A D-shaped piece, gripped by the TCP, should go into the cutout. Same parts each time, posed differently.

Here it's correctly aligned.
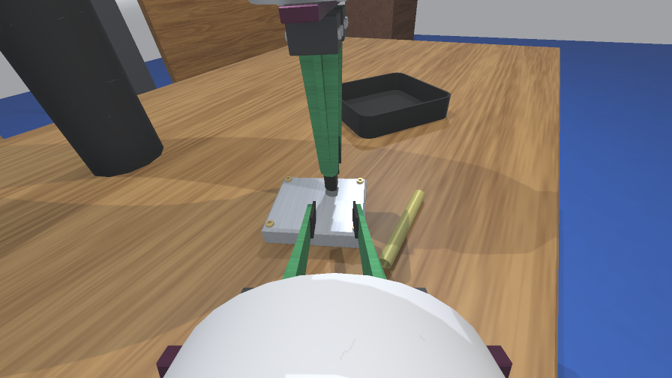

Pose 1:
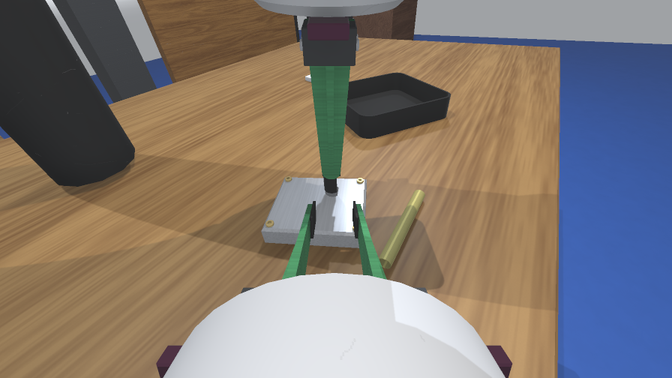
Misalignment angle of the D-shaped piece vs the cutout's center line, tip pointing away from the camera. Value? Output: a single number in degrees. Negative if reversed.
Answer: -4
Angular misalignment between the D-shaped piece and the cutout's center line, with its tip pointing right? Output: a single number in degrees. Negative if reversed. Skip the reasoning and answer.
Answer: -1
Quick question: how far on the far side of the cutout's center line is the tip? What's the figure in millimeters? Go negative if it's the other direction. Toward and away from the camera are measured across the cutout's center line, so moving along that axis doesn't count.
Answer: -2
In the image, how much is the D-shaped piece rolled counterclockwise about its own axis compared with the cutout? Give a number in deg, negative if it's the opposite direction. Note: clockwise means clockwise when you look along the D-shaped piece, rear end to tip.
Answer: 7
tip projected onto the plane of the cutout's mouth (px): (332,193)
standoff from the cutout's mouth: 5 mm

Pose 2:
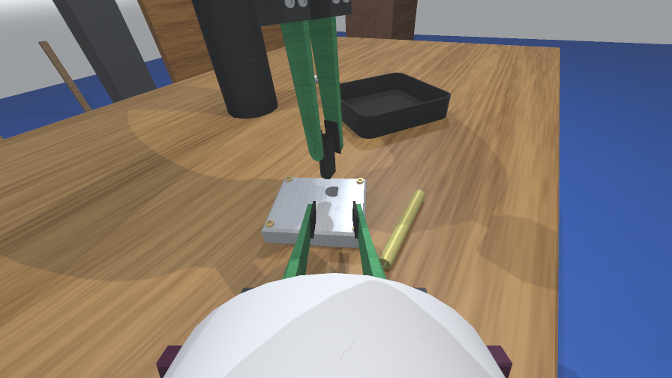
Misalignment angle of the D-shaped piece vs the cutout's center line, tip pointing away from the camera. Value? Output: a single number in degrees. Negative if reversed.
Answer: 0
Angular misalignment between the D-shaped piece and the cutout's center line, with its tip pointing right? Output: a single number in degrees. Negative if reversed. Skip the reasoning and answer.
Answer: -1
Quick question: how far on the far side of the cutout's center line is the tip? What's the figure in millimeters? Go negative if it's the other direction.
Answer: 0
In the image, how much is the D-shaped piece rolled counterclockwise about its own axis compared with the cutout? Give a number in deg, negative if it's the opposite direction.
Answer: -18
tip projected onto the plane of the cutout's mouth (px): (330,191)
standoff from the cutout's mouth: 18 mm

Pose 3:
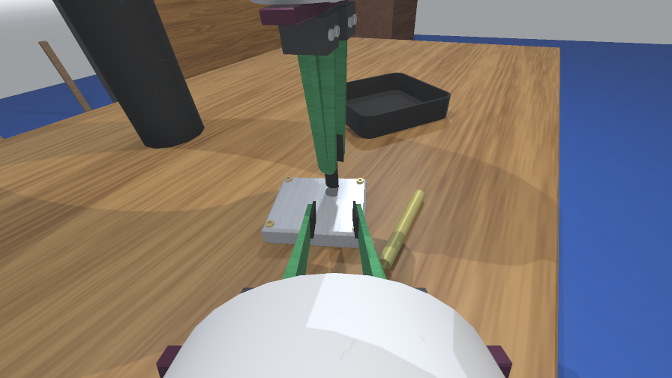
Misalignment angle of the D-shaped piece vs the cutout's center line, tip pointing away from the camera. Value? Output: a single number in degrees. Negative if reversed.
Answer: 2
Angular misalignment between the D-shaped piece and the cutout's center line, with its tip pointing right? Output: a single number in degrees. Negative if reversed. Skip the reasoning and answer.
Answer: 0
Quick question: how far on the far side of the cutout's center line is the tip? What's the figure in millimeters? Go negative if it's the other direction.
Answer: 2
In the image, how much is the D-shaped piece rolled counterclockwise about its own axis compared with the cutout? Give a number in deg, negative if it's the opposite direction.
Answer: 13
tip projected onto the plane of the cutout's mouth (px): (334,189)
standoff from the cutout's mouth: 7 mm

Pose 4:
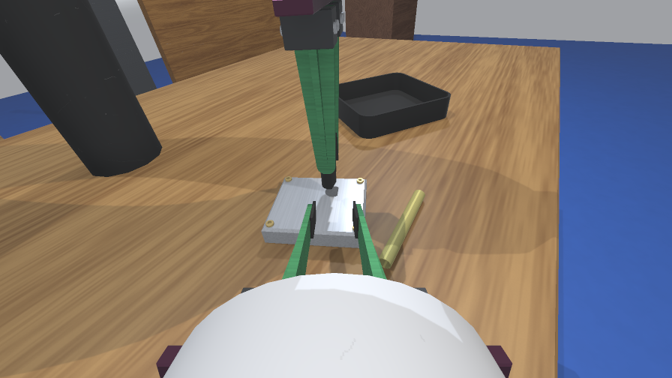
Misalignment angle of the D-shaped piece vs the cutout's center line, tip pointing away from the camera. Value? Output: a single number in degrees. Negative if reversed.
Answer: -3
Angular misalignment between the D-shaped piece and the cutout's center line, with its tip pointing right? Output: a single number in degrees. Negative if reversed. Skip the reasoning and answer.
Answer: 0
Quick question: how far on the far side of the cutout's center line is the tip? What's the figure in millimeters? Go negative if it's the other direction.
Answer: -1
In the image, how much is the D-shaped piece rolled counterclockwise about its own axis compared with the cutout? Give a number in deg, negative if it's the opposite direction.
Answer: -13
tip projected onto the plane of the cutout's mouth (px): (330,192)
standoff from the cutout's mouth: 8 mm

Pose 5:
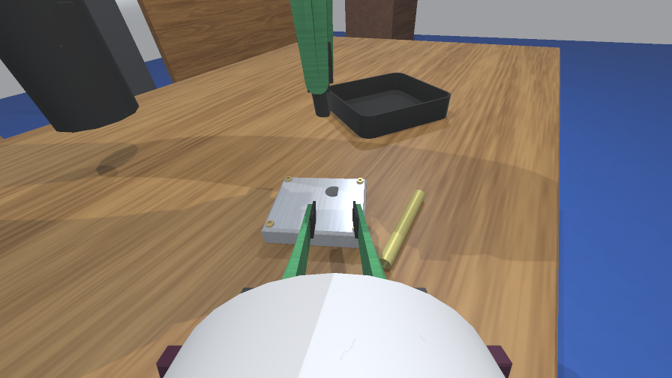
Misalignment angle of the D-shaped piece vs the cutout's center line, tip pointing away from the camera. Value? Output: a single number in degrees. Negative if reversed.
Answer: 7
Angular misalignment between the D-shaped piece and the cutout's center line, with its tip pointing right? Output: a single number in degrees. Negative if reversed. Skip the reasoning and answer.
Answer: 4
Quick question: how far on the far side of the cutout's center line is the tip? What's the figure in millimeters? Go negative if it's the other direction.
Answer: 2
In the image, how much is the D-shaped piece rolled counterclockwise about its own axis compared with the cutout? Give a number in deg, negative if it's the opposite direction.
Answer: 0
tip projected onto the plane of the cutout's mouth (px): (332,189)
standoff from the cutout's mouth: 69 mm

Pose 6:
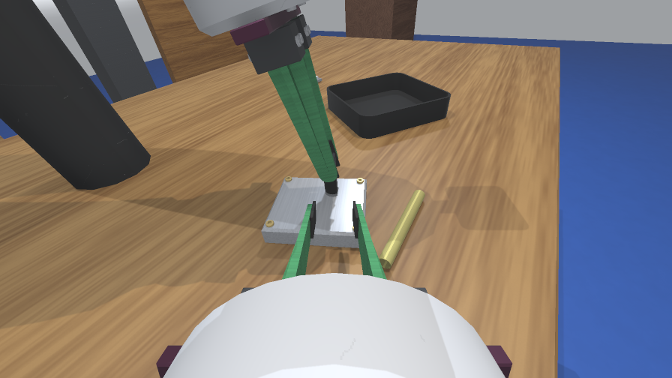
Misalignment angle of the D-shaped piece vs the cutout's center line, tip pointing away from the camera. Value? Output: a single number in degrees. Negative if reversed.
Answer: 5
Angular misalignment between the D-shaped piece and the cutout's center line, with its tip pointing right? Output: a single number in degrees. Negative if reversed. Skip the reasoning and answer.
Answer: 0
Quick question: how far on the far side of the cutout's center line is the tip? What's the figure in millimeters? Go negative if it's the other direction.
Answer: 0
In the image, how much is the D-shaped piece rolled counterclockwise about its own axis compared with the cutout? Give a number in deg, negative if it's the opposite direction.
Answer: 4
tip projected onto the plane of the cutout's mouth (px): (333,191)
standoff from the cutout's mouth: 2 mm

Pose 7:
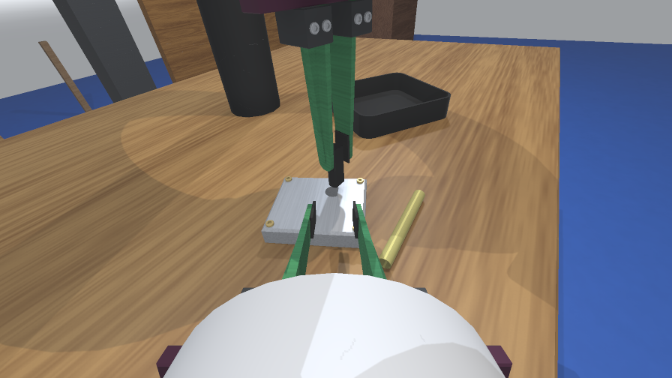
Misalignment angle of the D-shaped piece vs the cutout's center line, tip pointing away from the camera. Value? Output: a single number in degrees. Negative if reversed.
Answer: -3
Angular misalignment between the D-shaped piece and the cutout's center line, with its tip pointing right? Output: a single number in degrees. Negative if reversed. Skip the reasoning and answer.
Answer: -1
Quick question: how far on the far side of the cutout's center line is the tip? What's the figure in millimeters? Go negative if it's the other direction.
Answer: -1
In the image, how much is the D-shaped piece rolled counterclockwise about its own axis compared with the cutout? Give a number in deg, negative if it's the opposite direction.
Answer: -28
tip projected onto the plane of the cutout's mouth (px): (337,191)
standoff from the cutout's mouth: 9 mm
